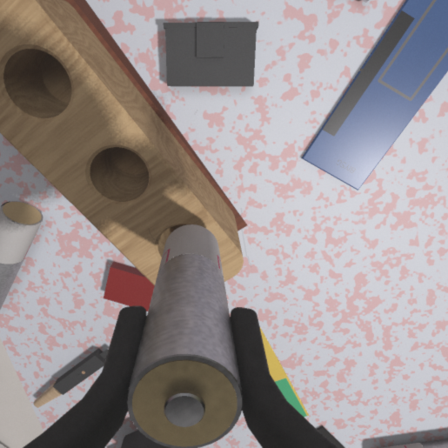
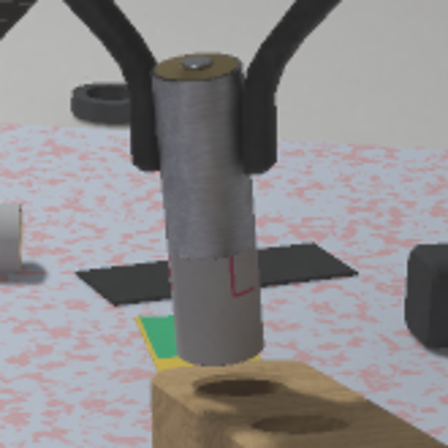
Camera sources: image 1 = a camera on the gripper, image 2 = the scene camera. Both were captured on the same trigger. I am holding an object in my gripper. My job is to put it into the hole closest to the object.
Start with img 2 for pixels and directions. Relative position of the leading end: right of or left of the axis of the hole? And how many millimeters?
Left, 5 mm

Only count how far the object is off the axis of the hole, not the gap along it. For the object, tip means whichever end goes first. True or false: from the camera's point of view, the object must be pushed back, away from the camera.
True

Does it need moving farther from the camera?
Yes.

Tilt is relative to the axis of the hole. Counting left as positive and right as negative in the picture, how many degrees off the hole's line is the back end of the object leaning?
4°

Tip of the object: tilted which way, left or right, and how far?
4° to the right

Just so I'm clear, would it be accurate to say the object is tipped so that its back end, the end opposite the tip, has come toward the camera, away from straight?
Yes

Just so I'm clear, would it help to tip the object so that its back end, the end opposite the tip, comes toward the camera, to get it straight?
No
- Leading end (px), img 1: (191, 249)
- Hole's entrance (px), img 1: (184, 248)
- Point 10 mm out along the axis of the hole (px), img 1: (183, 263)
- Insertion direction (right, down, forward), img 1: [-0.01, -0.44, 0.90]
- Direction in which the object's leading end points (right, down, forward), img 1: [-0.01, -0.24, 0.97]
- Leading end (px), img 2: (220, 349)
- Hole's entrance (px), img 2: (242, 384)
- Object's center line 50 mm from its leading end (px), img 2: (203, 150)
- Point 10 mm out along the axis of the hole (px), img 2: (242, 343)
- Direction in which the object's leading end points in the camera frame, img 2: [0.09, 0.87, 0.48]
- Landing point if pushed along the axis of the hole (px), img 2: (221, 389)
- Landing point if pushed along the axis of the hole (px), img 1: (192, 236)

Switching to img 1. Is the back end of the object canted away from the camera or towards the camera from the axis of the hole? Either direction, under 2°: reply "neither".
Towards
